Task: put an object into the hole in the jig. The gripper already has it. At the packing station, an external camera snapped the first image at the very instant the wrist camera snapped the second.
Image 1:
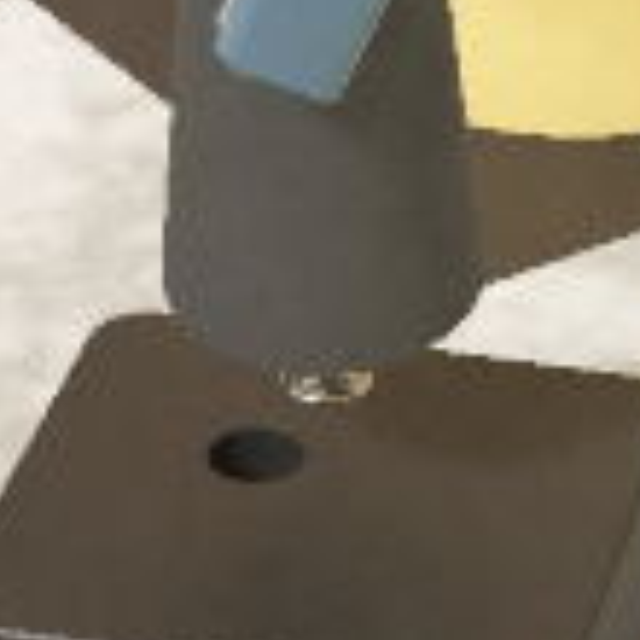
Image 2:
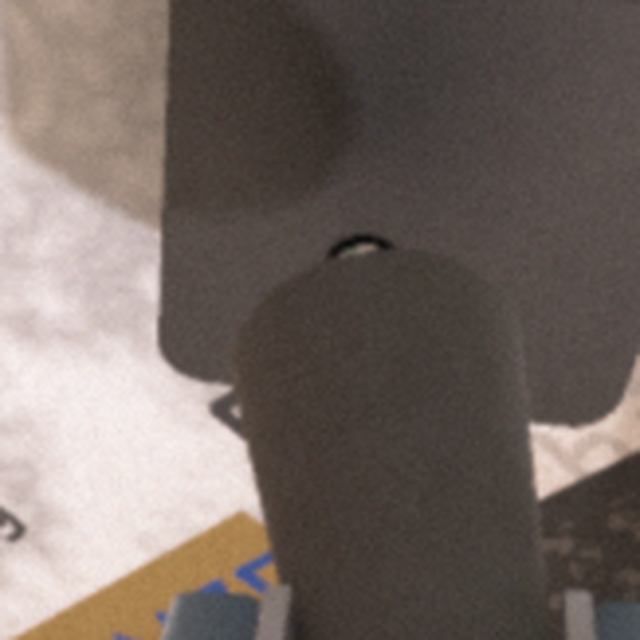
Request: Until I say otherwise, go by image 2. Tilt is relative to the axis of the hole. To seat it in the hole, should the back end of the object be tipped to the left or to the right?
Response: left
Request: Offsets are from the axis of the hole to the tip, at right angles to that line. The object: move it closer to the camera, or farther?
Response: Farther
